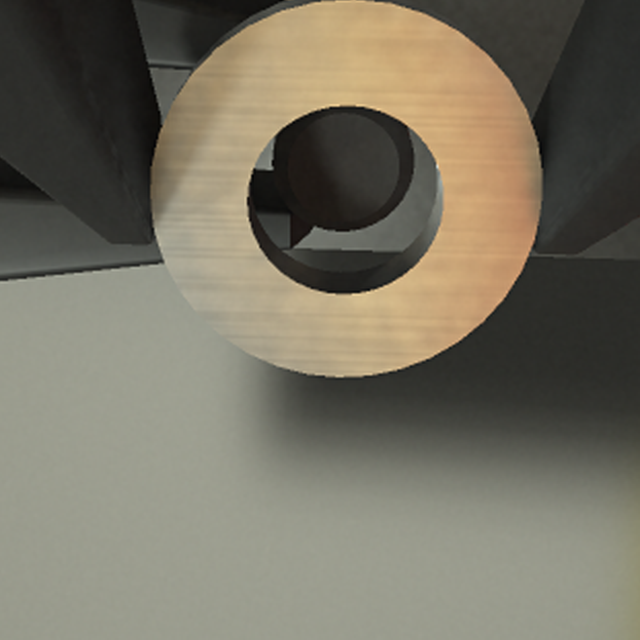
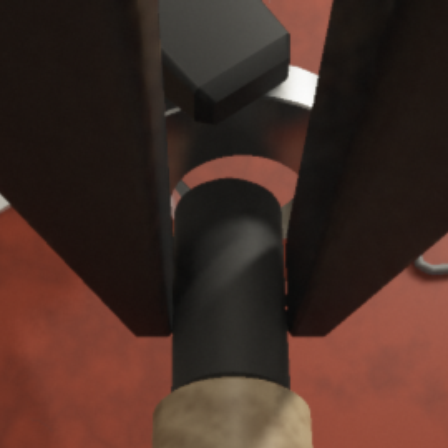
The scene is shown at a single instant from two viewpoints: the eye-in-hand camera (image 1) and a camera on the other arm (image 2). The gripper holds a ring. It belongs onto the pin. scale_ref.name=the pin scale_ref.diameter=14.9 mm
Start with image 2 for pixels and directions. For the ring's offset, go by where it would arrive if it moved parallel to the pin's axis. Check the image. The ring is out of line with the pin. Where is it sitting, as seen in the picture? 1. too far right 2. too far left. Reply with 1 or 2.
1
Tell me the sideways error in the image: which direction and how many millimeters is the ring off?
Right, 2 mm
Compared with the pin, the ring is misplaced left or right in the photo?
Right
